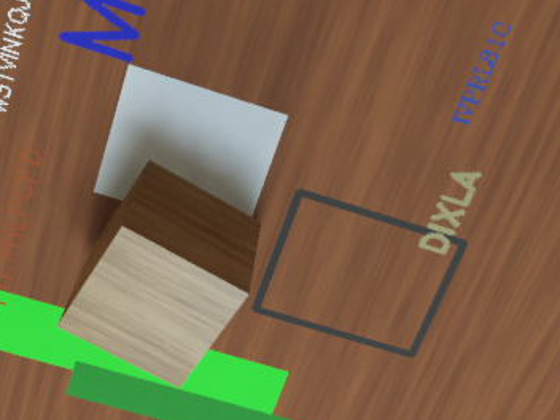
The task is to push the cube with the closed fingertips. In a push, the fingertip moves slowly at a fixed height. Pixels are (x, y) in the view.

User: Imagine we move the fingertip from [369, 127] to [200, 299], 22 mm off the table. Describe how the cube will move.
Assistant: It slides, and turns clockwise by about 30° (seen from above).
